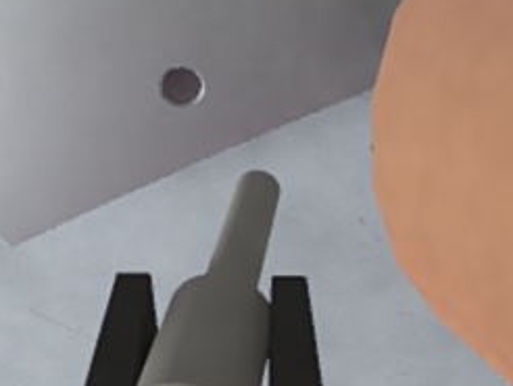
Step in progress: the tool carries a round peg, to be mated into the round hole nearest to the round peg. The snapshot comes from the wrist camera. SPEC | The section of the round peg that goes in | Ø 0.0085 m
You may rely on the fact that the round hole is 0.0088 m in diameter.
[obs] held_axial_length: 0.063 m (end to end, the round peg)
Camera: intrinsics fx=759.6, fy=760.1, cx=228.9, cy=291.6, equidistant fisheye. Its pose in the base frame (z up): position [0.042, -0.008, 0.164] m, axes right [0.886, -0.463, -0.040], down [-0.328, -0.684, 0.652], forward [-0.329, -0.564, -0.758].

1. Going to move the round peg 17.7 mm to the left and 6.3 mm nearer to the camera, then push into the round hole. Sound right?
No. Tilt the round peg's tail end 8° to the right and 3° further from the camera, pivoting on its tip. Then make that move, and slide it straight in.

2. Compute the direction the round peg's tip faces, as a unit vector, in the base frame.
[0.08, -0.12, -0.99]

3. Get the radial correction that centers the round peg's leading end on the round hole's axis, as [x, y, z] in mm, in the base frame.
[-11.2, 15.0, 0.0]

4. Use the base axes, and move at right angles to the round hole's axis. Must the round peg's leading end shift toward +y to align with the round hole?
yes

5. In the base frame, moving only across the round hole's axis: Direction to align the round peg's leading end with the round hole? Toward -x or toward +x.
-x

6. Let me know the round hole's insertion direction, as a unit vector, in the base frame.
[0.00, 0.00, -1.00]

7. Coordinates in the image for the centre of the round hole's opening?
x=181, y=86

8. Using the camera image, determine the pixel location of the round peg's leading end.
x=258, y=189

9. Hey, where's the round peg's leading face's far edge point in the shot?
x=255, y=208

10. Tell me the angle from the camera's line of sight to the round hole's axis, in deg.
26

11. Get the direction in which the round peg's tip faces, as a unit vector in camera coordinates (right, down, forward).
[0.17, -0.59, 0.79]

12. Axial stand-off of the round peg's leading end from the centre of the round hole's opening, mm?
27.9 mm

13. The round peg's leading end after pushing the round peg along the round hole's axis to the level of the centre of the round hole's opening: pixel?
x=259, y=121

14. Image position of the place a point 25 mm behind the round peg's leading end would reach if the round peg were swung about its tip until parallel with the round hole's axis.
x=256, y=273
